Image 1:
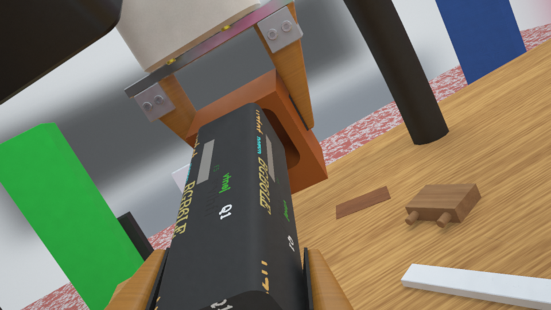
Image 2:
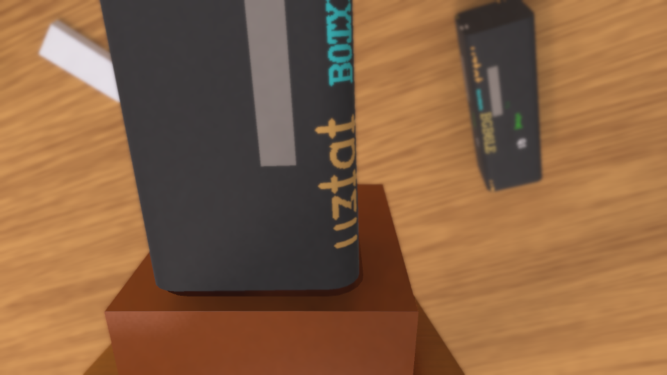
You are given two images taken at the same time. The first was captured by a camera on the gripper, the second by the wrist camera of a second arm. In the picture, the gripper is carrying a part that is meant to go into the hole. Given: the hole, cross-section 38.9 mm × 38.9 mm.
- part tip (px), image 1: (242, 141)
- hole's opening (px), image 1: (255, 149)
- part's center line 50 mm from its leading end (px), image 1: (239, 206)
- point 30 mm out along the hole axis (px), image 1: (252, 183)
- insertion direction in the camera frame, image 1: [0.00, -0.52, 0.86]
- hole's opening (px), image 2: (271, 243)
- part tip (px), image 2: (270, 241)
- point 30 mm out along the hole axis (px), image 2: (263, 108)
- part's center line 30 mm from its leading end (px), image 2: (254, 84)
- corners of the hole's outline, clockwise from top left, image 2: (206, 206), (355, 206), (365, 296), (149, 296)
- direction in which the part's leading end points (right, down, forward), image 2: [0.04, 0.94, 0.33]
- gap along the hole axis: 6.1 mm
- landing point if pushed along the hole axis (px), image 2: (271, 268)
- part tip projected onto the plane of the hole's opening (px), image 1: (242, 136)
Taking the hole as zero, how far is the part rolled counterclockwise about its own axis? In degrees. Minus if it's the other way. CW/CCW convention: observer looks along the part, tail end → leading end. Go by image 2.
-2
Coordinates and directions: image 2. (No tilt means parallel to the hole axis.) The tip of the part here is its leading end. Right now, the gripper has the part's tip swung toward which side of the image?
Right
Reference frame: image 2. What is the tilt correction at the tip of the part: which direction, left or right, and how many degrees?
Left, 2°
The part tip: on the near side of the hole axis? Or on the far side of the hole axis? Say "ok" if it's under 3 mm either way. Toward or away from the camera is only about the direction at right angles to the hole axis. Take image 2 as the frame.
near side
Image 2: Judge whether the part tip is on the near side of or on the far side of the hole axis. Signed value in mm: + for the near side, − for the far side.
10.3
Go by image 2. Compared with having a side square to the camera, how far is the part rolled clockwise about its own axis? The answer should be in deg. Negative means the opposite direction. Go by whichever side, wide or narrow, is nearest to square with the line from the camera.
13
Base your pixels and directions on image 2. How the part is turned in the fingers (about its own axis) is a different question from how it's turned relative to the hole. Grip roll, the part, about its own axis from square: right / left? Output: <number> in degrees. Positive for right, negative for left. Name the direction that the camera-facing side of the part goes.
27
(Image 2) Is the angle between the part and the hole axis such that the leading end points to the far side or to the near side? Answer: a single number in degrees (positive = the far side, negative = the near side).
-3
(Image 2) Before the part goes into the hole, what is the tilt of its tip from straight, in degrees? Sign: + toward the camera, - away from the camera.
+3°
